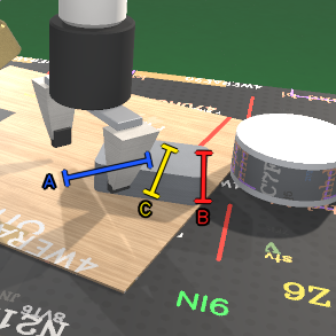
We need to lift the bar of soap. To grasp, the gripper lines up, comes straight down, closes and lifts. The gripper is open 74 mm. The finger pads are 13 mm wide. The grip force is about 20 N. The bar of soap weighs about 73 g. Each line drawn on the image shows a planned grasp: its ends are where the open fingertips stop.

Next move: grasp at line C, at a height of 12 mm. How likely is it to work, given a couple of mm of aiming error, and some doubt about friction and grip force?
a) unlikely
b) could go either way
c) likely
c
